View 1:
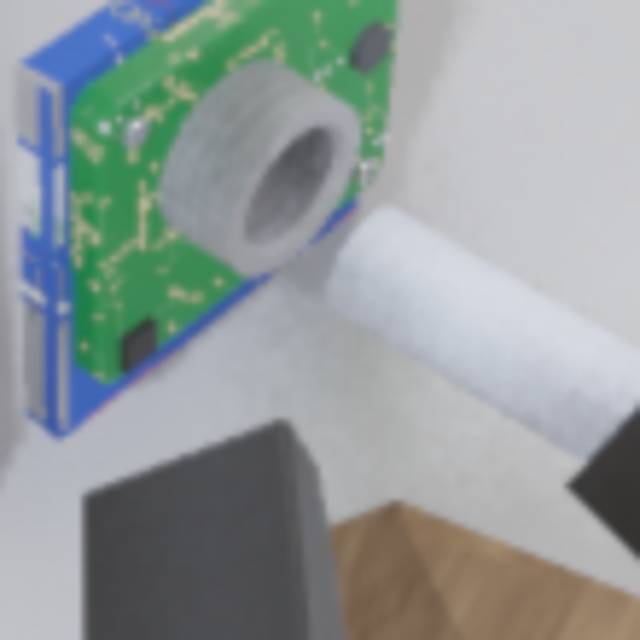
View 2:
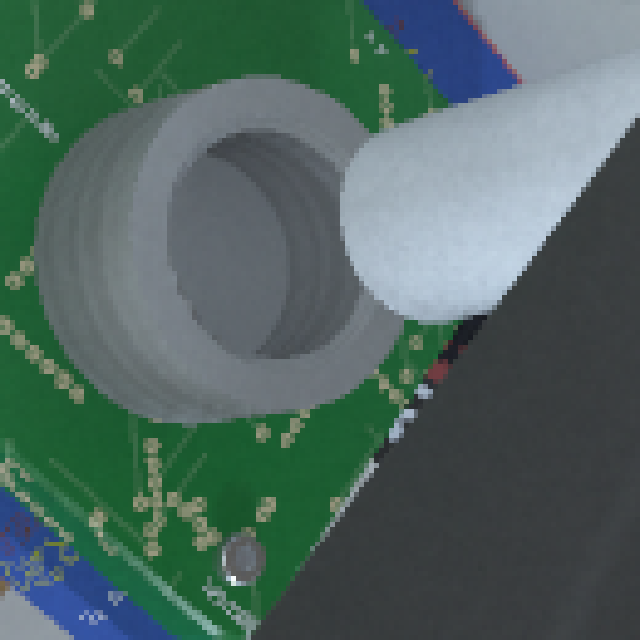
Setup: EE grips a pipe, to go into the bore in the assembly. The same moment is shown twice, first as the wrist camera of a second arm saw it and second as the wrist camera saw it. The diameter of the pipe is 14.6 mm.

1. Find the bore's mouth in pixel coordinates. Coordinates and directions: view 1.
(295, 190)
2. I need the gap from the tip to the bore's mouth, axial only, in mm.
13.0 mm
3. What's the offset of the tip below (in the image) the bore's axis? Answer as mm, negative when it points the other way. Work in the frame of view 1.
2.4
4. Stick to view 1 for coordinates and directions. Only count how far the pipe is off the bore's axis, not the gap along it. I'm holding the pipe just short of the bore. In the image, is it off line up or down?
down
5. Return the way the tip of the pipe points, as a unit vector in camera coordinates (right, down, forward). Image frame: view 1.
[-0.73, -0.47, 0.49]
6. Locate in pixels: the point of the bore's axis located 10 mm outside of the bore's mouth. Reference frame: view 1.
(356, 230)
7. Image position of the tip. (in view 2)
(425, 223)
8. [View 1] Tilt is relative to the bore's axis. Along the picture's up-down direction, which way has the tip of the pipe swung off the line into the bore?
Downward
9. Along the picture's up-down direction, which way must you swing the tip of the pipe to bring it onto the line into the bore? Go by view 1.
Upward
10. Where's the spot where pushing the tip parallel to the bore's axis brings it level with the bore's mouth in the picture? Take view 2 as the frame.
(308, 248)
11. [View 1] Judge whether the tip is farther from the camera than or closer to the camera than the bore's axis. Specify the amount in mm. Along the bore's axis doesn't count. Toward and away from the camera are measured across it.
closer, 0.2 mm
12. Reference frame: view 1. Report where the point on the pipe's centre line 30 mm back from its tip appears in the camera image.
(570, 381)
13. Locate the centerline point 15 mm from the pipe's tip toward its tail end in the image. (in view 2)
(566, 182)
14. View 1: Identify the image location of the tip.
(363, 258)
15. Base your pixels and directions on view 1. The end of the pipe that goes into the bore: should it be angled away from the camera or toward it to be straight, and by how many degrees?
Away from the camera, 2°
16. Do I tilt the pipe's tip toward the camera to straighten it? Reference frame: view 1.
No.
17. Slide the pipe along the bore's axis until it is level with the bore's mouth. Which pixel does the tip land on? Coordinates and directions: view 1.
(283, 206)
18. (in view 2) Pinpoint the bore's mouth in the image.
(282, 241)
